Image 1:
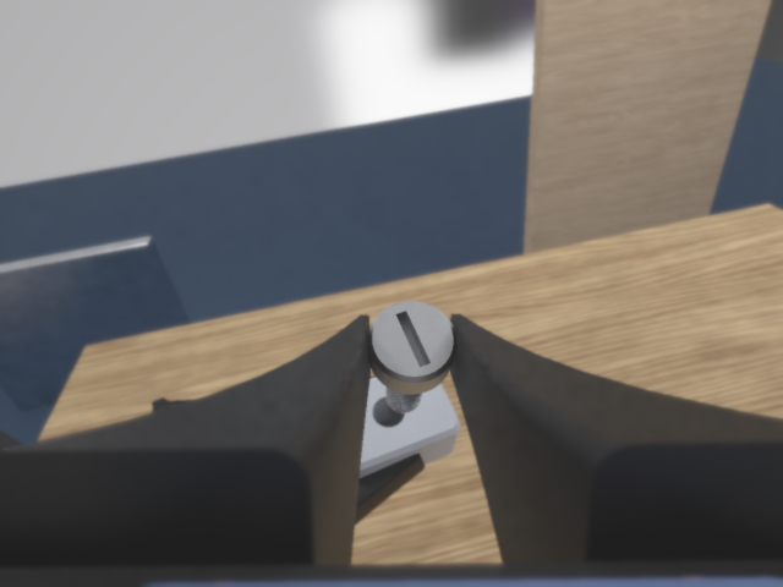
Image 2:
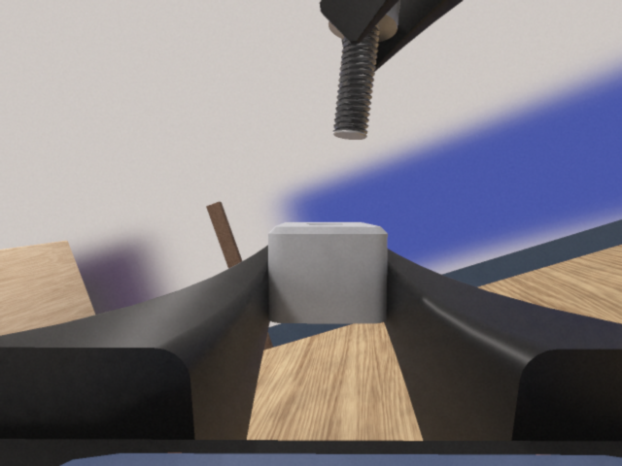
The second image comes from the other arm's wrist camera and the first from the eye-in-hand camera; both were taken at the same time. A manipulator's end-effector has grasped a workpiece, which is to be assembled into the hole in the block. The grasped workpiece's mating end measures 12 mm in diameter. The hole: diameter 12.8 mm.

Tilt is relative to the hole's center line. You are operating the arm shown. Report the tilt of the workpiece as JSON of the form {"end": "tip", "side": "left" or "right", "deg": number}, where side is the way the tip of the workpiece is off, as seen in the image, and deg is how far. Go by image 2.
{"end": "tip", "side": "left", "deg": 6}
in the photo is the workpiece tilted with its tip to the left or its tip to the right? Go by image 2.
left
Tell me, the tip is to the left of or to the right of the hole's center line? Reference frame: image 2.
right
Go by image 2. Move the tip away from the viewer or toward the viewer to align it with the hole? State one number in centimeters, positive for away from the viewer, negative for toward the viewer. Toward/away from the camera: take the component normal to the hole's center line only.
-0.31
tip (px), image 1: x=403, y=396
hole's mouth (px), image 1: x=388, y=411
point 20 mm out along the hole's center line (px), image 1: x=387, y=389
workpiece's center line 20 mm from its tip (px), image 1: x=406, y=374
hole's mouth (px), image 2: x=325, y=224
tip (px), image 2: x=349, y=136
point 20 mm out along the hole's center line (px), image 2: x=325, y=163
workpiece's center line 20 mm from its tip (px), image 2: x=356, y=76
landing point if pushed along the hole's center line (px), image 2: x=349, y=223
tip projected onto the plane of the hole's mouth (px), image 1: x=402, y=428
